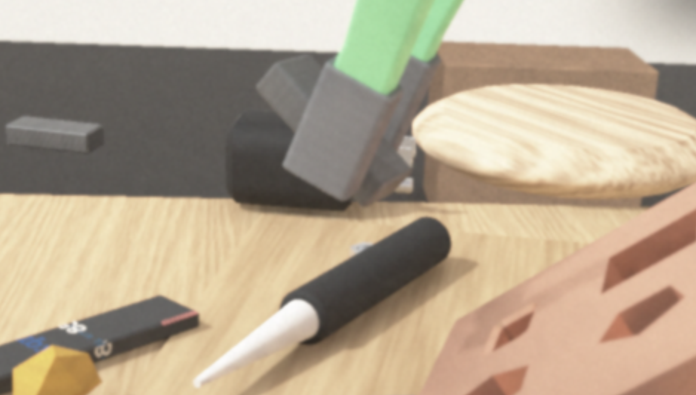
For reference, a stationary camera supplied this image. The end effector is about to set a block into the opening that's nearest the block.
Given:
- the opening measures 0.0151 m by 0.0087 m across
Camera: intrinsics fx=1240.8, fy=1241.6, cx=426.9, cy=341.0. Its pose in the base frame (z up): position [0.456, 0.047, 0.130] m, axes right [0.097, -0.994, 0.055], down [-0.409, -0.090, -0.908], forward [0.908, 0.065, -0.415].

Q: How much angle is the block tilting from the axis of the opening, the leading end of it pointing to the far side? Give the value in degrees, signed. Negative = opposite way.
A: -13
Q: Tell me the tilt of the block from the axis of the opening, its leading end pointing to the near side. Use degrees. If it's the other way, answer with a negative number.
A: 13
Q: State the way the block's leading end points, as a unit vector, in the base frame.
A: [-0.25, -0.73, -0.63]
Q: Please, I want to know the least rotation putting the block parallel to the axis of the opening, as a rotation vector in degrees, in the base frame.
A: [11, -9, 6]
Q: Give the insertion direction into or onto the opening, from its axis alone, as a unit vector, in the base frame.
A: [-0.07, -0.62, -0.78]
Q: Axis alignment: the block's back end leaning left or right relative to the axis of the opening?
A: Left
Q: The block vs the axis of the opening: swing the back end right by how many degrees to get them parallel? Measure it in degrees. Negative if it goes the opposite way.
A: 8
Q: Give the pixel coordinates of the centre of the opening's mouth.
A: (510, 328)
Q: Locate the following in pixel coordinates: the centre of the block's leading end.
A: (389, 189)
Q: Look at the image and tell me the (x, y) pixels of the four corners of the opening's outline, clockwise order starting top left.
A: (498, 323), (533, 304), (522, 333), (486, 353)
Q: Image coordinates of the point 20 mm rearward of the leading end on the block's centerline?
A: (320, 113)
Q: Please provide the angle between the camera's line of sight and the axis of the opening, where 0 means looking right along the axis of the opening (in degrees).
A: 76
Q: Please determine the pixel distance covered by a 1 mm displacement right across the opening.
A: 5.0
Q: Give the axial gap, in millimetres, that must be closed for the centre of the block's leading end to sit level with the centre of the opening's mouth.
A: 36.3 mm
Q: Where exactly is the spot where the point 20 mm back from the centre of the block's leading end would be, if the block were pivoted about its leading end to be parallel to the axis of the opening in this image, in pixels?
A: (329, 103)
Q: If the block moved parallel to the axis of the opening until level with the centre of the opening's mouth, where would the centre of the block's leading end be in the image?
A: (492, 338)
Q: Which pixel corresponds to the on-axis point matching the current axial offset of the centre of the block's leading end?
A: (407, 178)
